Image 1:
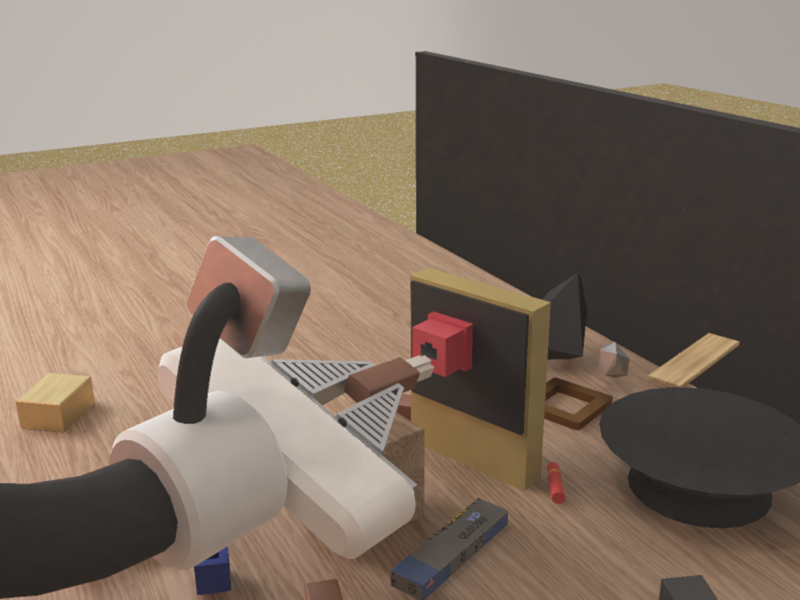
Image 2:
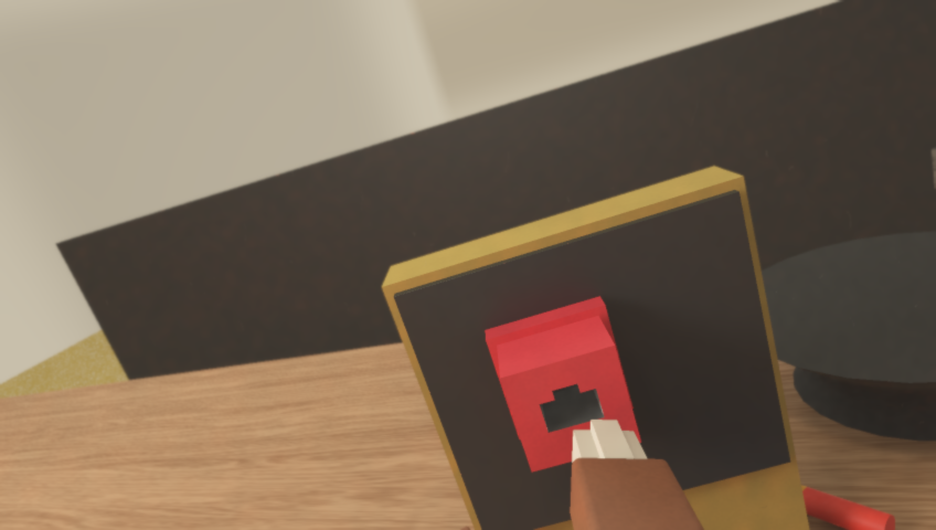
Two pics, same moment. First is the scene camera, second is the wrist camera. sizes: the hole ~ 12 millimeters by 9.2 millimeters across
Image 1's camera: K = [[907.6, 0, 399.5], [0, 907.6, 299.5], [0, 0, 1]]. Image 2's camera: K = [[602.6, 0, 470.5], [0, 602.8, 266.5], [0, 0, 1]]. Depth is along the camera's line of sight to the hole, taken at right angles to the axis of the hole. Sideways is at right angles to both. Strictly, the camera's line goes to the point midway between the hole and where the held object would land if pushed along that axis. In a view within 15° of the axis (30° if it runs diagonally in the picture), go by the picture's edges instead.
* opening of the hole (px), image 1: (428,352)
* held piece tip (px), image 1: (425,365)
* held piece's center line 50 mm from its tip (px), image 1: (362,389)
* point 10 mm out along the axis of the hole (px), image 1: (417,357)
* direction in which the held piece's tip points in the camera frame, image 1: [0.66, -0.19, 0.73]
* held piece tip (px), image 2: (602,445)
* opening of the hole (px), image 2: (571,410)
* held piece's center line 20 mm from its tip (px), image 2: (624,504)
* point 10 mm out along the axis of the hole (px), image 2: (580,438)
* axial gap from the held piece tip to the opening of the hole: 7.4 mm
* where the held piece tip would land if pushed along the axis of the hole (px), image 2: (594,424)
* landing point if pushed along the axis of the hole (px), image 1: (433,361)
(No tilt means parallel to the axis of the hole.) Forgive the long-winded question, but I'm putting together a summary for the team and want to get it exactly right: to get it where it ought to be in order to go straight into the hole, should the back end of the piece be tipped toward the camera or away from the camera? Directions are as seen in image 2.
Away
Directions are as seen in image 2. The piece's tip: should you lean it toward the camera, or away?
toward
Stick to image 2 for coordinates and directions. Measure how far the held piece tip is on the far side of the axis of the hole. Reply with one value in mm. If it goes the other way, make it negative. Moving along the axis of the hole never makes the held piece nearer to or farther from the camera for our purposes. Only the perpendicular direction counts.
4.7
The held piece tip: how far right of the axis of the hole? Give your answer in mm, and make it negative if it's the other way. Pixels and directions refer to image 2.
3.6
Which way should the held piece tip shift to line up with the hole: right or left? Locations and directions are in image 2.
left
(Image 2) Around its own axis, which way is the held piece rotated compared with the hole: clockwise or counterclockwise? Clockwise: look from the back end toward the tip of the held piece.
clockwise
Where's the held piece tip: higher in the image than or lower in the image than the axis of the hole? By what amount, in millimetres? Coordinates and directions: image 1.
lower, 5.9 mm
